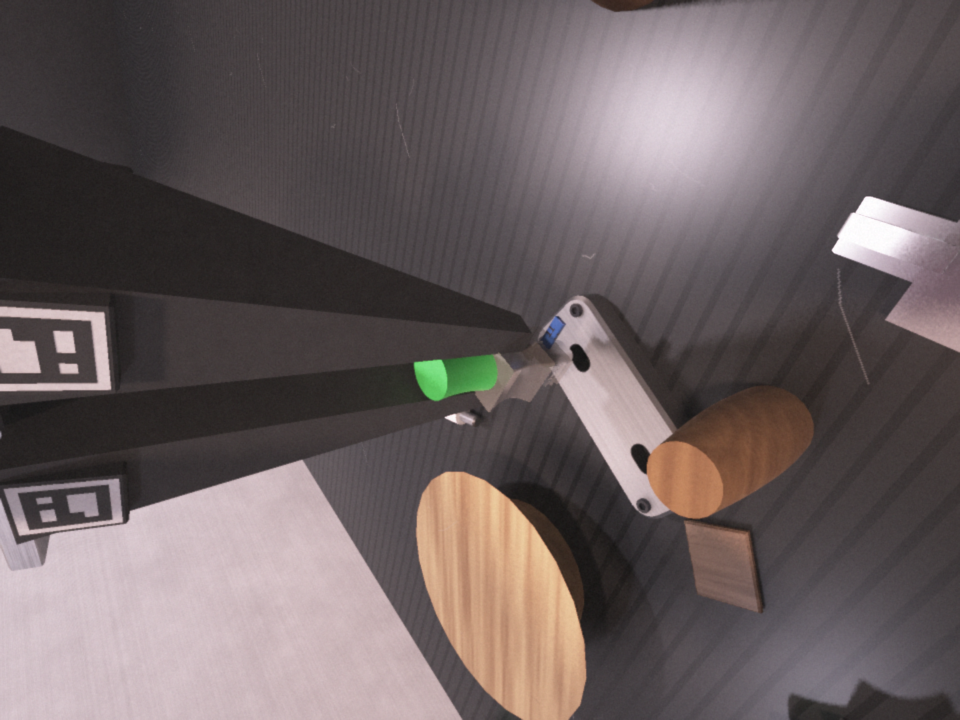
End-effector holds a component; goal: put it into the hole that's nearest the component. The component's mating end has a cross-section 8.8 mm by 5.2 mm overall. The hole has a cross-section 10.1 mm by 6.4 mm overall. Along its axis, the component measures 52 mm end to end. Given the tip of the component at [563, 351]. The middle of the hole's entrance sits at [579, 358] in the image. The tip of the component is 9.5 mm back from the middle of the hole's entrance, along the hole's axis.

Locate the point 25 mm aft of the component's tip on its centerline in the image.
[507, 360]
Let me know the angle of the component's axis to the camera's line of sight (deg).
39.7
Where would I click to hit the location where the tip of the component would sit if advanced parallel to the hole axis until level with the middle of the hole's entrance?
[581, 347]
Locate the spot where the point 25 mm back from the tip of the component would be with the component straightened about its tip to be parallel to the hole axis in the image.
[506, 365]
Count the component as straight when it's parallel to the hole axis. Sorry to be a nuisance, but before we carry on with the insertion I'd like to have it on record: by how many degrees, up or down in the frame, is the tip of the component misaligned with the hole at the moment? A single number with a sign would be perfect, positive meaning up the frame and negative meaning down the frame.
-3.0°
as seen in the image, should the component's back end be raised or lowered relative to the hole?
it should be lowered.
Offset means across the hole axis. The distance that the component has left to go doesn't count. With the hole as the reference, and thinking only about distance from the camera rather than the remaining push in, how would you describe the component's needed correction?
Further from the camera
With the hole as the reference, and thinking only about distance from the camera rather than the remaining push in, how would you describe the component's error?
Closer to the camera than the target
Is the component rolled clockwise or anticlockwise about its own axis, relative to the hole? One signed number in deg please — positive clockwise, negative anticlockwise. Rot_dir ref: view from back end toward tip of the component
-13.3
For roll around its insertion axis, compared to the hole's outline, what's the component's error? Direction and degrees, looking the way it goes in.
Counterclockwise 13.3°
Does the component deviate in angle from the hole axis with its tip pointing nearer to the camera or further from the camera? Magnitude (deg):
2.1° further
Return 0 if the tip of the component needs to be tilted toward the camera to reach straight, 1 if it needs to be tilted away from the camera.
0
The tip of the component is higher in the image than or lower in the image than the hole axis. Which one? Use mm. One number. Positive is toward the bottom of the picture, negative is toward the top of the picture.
-3.3
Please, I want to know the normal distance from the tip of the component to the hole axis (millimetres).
4.0
